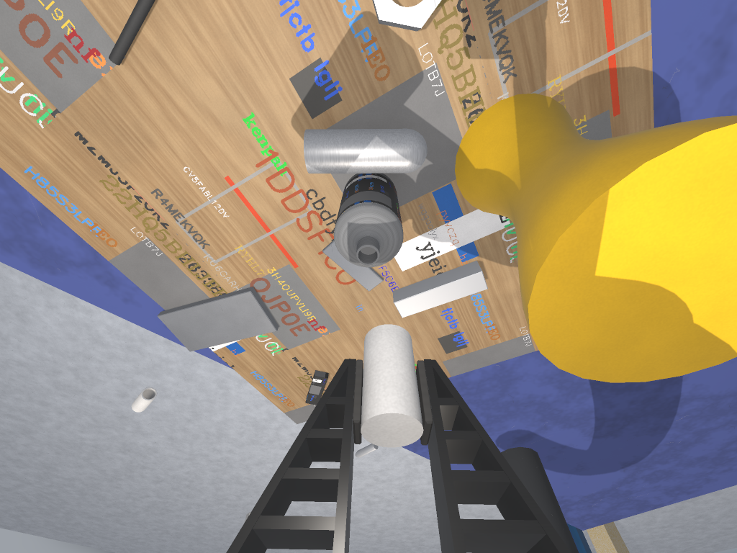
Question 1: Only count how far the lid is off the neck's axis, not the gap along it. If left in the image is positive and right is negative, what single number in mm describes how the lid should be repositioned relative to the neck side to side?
+8.1 mm
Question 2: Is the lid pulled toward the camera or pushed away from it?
pulled
